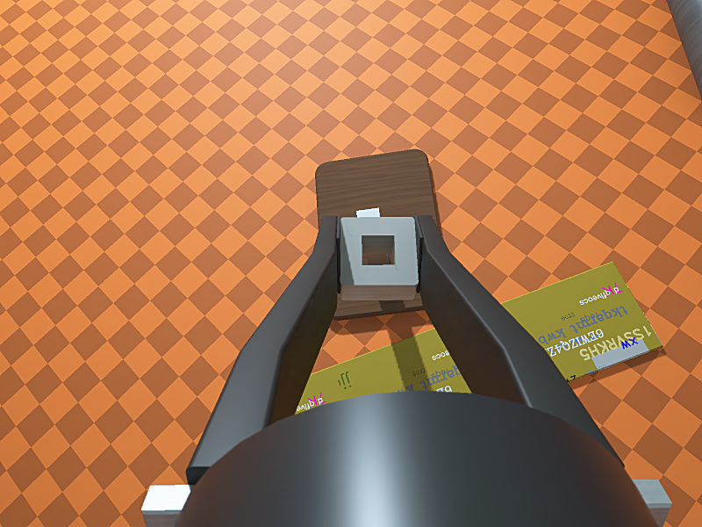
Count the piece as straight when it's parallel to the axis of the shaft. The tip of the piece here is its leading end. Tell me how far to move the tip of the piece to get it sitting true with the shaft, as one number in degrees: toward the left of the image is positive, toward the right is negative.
-8°
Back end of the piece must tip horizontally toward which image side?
Left
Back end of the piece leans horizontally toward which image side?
Right
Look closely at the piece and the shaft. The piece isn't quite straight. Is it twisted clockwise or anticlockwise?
clockwise
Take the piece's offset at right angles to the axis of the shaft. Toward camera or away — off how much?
26.4 mm toward the camera.
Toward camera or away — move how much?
26.4 mm away from the camera.
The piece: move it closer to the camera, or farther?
Farther
